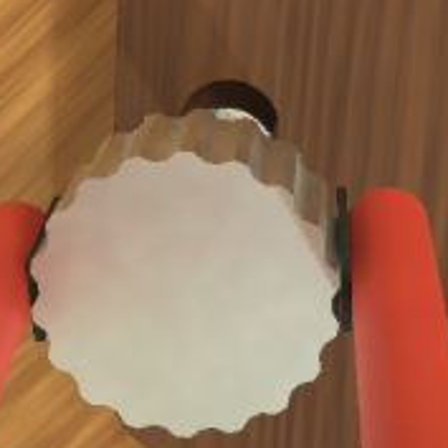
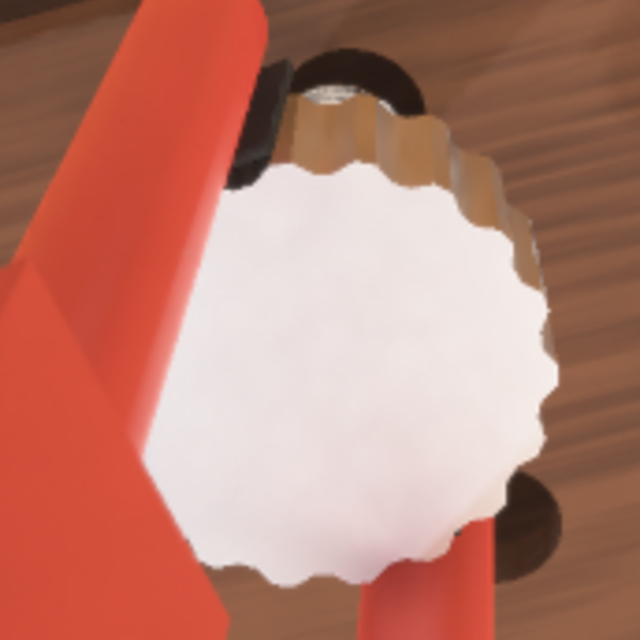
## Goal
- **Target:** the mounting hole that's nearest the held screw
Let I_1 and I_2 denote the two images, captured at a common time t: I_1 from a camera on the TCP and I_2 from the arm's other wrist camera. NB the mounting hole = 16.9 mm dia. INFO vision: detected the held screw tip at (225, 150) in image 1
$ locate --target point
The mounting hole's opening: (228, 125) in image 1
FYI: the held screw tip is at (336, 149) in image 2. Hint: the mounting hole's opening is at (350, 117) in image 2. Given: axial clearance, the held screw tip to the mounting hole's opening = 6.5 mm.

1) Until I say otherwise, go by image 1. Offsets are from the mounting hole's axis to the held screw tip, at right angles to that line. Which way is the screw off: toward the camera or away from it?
Away from the camera, 1 mm.
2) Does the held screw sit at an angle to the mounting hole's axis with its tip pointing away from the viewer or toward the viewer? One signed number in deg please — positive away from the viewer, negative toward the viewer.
4
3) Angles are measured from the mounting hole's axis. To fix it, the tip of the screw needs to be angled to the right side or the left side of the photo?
It needs to be angled to the left side.
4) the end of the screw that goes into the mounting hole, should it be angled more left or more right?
left
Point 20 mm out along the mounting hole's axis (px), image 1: (219, 189)
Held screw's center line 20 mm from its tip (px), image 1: (209, 209)
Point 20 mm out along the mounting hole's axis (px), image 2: (334, 215)
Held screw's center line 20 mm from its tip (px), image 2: (331, 241)
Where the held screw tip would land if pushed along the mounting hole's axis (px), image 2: (341, 120)
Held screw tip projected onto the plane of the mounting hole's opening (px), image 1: (228, 131)
